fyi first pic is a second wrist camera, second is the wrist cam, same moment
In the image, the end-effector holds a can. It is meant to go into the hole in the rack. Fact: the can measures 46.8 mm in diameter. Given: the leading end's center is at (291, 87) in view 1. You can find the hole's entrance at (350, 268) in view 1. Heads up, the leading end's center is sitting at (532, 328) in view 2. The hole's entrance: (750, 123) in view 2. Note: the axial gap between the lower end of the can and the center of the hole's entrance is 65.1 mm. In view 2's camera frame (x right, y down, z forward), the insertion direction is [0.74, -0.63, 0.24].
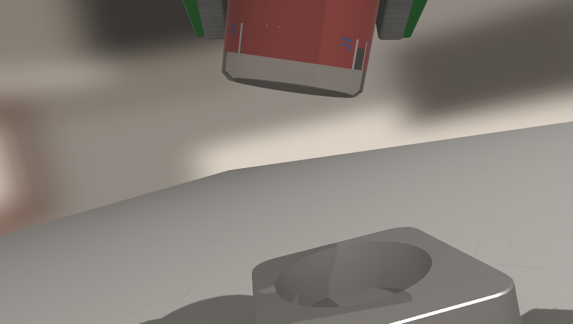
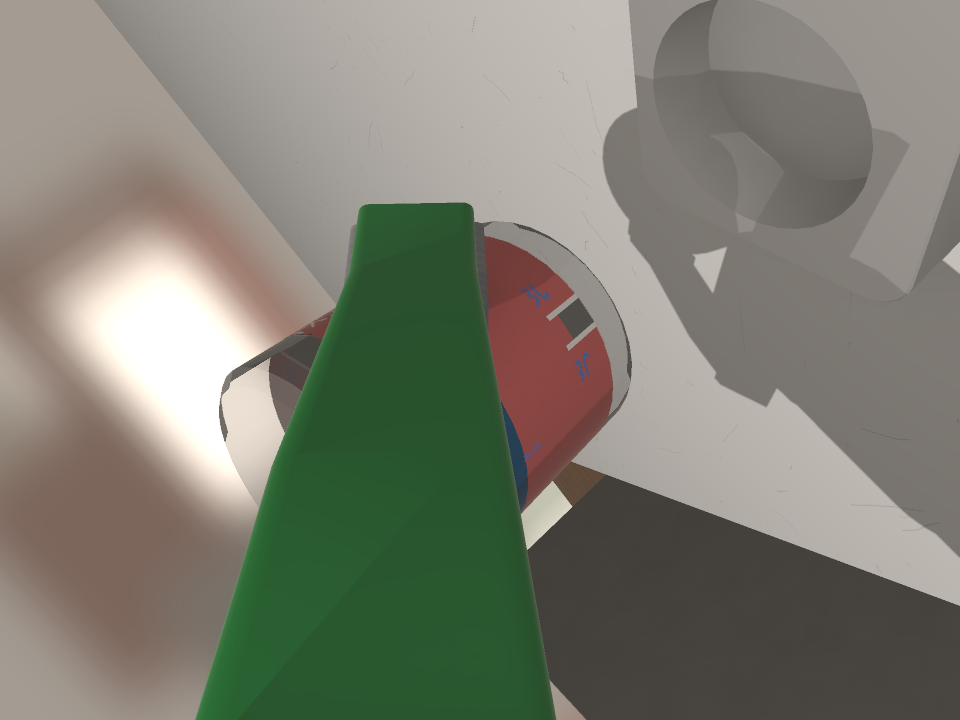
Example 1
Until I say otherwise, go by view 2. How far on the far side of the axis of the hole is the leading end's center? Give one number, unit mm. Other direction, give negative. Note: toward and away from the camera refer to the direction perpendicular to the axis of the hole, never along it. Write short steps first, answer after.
View 2: leading end at (532, 328), hole at (750, 123)
View 1: leading end at (291, 87), hole at (350, 268)
Let g be the gap along the axis, d the offset away from view 2's camera, and s the offset downward in view 2
s ≈ 2.9 mm
In view 2 it looks 53.0 mm out along the axis: 0.76 g + 0.65 d - 0.01 s = 53.0
In view 1 it looks -6.4 mm across the axis (right is positive): -0.9 d - 0.44 s = -6.4
Solving: g = 64.9 mm, d = 5.7 mm
So: 5.7

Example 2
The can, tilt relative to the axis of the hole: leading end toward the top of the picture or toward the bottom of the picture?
Down

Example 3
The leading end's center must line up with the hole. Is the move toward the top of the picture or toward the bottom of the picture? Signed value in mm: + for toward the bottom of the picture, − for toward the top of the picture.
-2.9

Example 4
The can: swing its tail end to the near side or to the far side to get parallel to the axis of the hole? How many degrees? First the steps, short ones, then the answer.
If it were straight, the can would be seen about 71° from end-on
It's seen about 49° from end-on
Its tail end leans 71 - 49 = 22° to the near side, so its leading end points to the far side
So: Far side, 22°

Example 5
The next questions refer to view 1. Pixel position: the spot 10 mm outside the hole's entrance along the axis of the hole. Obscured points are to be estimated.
(344, 241)

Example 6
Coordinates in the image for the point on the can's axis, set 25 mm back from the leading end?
(302, 8)

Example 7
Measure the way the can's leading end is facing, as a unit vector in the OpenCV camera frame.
[-0.14, 0.96, 0.25]

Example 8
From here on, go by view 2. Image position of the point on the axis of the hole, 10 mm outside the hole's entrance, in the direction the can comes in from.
(719, 150)

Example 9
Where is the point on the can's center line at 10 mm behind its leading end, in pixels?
(501, 352)

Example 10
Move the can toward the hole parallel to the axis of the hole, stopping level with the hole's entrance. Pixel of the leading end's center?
(744, 146)

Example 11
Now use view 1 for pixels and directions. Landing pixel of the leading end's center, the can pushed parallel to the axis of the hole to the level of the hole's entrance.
(332, 272)
